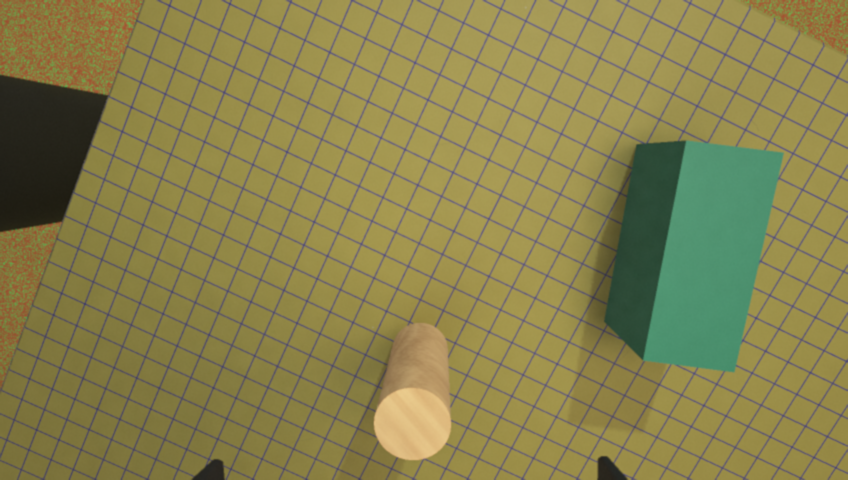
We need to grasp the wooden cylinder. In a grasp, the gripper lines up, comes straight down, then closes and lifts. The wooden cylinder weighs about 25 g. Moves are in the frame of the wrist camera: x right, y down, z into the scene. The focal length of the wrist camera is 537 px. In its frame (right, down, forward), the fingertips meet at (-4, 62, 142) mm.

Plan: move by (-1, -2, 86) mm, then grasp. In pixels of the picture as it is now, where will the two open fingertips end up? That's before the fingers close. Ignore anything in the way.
(297, 383) and (530, 380)

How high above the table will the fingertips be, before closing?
34 mm

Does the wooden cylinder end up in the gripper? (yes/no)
yes

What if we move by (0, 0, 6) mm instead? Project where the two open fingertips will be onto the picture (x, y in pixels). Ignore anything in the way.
(232, 464) and (589, 461)

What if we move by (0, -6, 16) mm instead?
(243, 431) and (580, 428)

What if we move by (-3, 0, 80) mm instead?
(287, 390) and (526, 387)

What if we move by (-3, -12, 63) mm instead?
(276, 371) and (534, 368)
